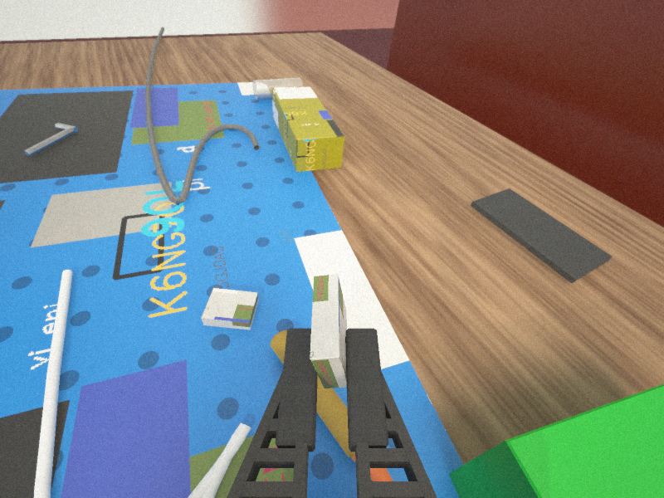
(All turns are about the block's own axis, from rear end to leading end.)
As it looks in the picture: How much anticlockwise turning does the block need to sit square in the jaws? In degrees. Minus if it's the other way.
-9
